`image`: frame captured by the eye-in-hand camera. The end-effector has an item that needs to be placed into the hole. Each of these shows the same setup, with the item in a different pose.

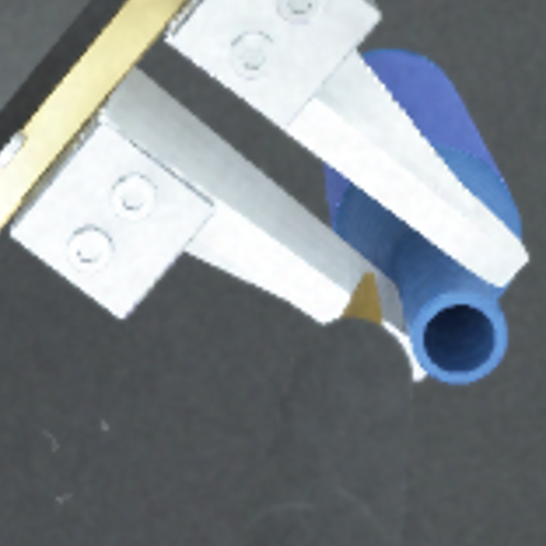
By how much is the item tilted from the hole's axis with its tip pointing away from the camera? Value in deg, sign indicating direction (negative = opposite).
2

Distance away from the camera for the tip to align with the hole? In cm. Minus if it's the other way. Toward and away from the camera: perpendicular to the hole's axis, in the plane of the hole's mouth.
1.3

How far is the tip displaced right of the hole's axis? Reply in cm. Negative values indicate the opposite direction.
-0.8
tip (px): (369, 278)
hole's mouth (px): (459, 339)
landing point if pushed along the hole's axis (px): (364, 253)

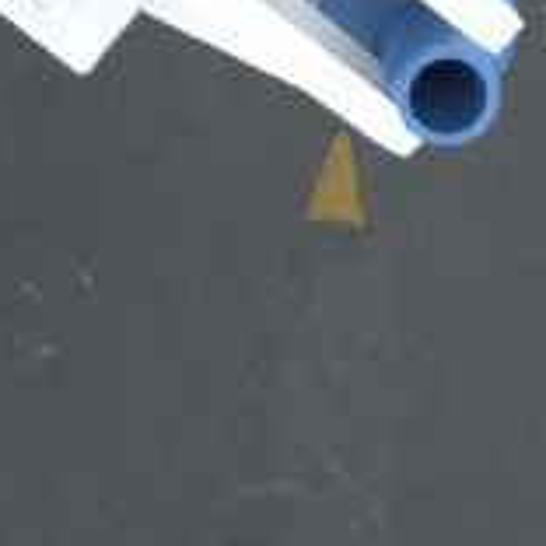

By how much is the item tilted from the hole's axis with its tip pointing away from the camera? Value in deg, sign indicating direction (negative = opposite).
-9

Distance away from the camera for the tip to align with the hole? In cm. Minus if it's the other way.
-0.1

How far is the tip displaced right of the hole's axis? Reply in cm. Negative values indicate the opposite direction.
-1.2
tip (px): (341, 137)
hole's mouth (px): (447, 96)
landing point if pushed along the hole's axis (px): (341, 133)

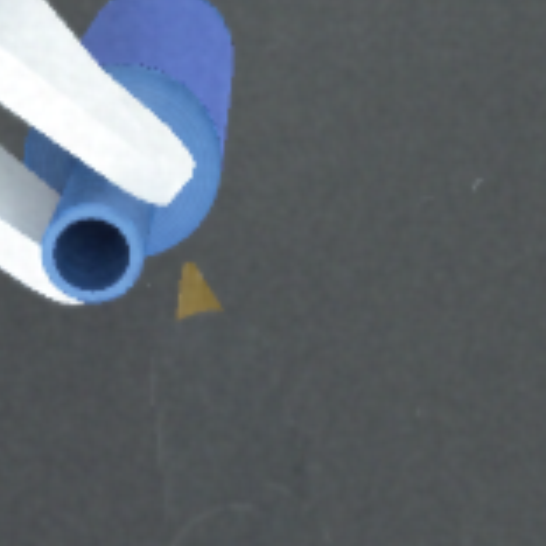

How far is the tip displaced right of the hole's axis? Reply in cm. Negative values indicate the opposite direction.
1.1
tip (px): (189, 268)
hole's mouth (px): (91, 254)
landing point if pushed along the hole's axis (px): (189, 264)

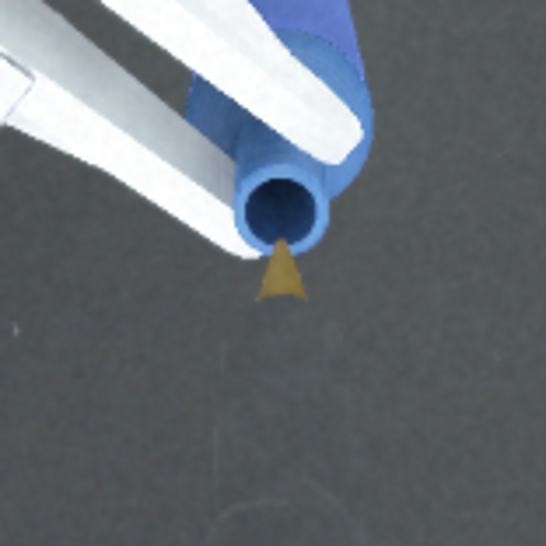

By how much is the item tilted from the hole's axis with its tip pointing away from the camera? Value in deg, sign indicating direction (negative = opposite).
0

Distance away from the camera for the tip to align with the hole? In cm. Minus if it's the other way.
0.0

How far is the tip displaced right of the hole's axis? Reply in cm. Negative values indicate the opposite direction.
0.0
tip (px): (281, 246)
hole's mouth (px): (280, 212)
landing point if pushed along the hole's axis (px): (280, 212)

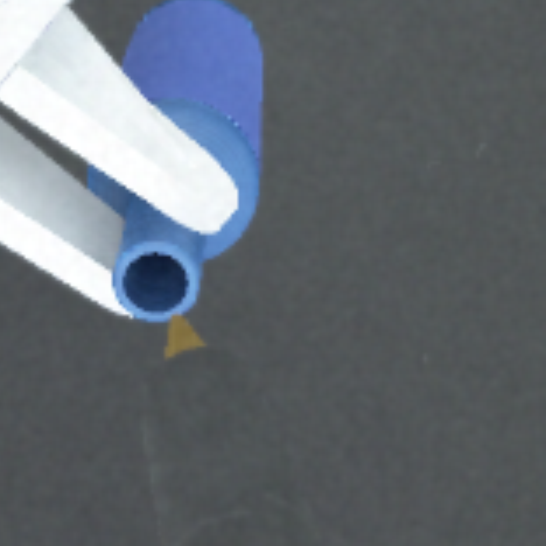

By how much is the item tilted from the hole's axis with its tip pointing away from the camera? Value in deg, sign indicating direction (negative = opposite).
10

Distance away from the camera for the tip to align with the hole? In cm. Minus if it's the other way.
0.9

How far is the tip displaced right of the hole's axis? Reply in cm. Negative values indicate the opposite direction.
0.3
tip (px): (176, 319)
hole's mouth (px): (155, 283)
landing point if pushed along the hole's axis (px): (190, 219)

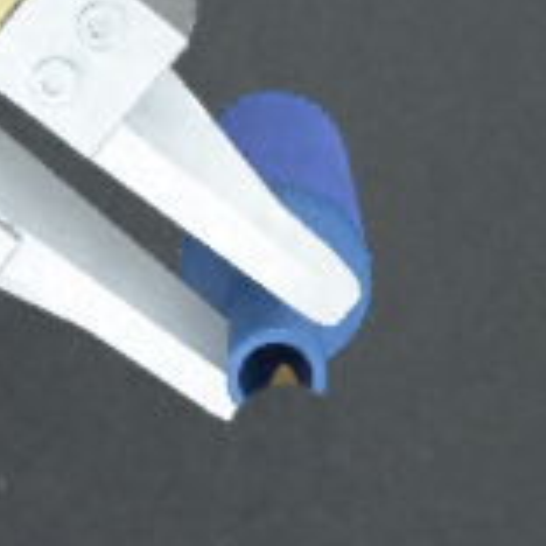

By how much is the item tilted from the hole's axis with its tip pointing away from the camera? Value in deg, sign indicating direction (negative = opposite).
6

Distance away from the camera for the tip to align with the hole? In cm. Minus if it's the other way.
0.2

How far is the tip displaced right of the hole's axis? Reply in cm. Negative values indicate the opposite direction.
0.1
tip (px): (284, 370)
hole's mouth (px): (275, 378)
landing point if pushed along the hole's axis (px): (284, 364)

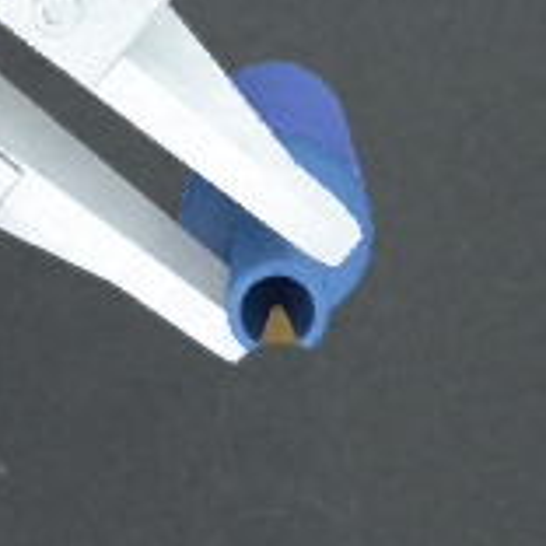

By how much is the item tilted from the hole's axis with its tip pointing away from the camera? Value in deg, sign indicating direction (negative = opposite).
0

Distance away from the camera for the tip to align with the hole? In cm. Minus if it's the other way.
0.0

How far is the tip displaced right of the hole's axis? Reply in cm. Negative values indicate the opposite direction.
0.0
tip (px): (278, 312)
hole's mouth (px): (277, 312)
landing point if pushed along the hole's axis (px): (278, 308)

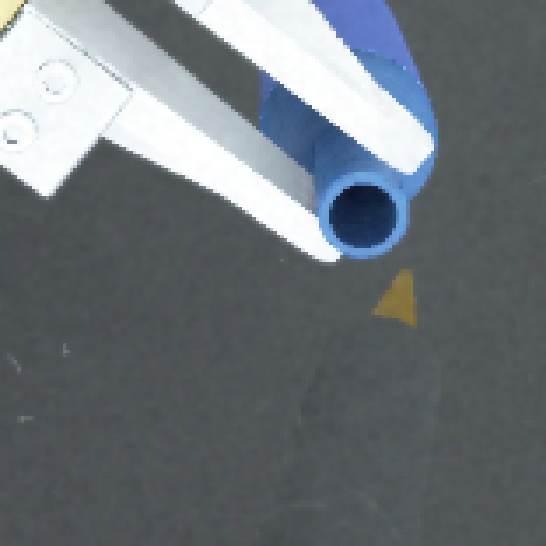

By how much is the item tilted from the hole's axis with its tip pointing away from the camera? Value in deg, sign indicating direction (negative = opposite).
3

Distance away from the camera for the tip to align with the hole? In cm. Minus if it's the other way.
0.0

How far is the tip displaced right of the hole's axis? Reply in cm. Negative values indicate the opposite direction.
0.3
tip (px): (405, 275)
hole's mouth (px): (362, 216)
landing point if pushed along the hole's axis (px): (389, 209)
